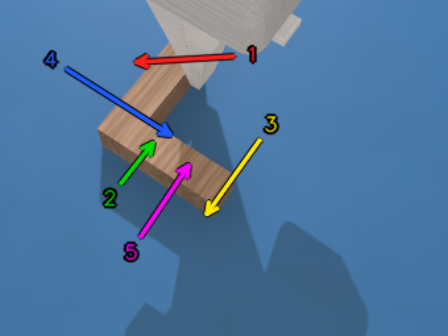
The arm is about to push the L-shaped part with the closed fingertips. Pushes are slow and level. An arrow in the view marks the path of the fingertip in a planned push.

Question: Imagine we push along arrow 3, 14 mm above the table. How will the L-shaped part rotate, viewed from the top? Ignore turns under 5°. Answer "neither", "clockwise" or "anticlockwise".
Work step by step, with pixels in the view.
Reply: The push goes from (259, 139) to (206, 213).
In the view, it goes mostly down.
The center of mass is at (164, 127).
The push's line passes right of the center of mass.
Pushing down, right of the center of mass, turns it clockwise.
Answer: clockwise
